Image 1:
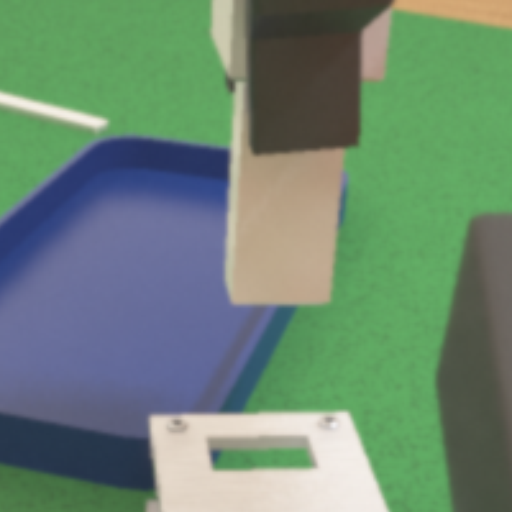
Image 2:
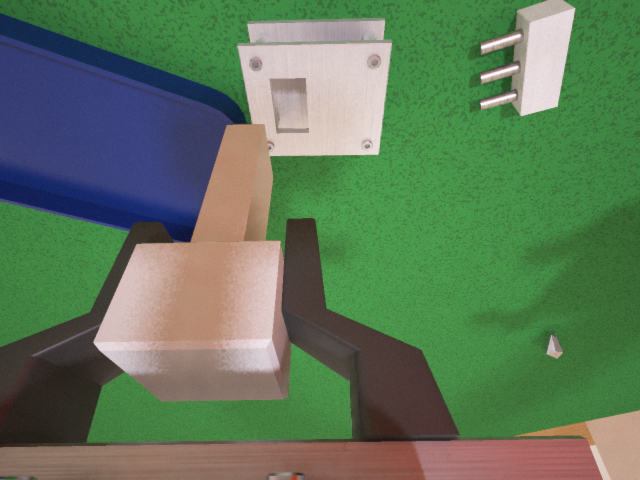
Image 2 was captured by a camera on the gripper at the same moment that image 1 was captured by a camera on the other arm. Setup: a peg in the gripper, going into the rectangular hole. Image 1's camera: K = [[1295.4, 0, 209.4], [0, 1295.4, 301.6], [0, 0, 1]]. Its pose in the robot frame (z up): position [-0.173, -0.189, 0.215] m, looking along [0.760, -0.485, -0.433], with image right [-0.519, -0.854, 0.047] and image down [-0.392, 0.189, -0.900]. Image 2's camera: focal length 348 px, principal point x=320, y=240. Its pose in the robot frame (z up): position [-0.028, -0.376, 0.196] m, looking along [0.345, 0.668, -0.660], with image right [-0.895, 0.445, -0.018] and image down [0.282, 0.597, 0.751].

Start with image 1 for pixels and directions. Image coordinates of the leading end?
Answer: x=276, y=294
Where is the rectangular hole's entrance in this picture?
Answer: x=261, y=452
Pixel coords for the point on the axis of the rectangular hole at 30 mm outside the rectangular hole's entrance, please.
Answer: x=271, y=323
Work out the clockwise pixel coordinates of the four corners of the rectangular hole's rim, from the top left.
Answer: x=205, y=436, x=307, y=434, x=319, y=468, x=212, y=471
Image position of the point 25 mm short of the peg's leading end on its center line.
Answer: x=284, y=180
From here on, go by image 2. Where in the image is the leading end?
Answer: x=252, y=150
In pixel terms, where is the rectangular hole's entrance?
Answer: x=290, y=107
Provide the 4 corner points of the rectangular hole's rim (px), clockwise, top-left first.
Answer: x=269, y=78, x=305, y=78, x=309, y=132, x=276, y=133
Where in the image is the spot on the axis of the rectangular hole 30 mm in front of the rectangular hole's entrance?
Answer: x=283, y=153
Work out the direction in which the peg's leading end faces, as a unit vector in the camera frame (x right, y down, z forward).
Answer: [-0.01, -0.76, 0.65]
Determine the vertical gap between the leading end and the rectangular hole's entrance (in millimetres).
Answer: 31.8 mm
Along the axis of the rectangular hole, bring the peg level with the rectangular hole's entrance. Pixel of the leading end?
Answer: x=264, y=101
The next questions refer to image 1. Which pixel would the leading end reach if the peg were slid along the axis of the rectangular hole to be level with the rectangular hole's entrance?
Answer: x=266, y=428
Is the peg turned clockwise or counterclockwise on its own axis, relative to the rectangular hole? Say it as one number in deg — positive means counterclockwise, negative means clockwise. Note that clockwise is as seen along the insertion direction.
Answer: 0.0
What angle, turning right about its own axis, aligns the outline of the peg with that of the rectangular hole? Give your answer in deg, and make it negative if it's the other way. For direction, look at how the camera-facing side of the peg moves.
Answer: 0.0
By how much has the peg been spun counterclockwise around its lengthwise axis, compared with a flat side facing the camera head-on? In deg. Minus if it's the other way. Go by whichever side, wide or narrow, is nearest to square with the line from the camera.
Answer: 10.8
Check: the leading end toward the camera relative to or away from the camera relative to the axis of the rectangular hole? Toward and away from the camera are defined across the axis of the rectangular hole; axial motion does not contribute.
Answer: Away
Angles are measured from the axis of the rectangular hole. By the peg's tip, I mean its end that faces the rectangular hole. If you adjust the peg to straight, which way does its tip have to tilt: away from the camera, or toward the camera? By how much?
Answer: Toward the camera, 1.5 degrees
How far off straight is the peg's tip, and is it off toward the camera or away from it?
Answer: 1.5°, away from the camera
